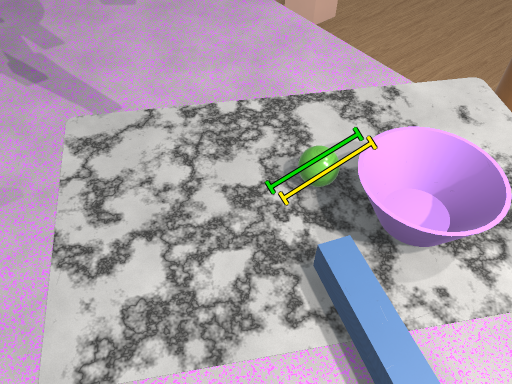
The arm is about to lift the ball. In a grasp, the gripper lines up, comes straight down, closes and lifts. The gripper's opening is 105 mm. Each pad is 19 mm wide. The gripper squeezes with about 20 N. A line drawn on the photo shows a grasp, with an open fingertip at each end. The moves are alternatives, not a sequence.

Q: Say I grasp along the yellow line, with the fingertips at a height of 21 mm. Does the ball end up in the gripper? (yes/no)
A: yes

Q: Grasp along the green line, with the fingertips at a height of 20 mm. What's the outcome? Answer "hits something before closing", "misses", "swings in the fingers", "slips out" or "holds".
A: holds
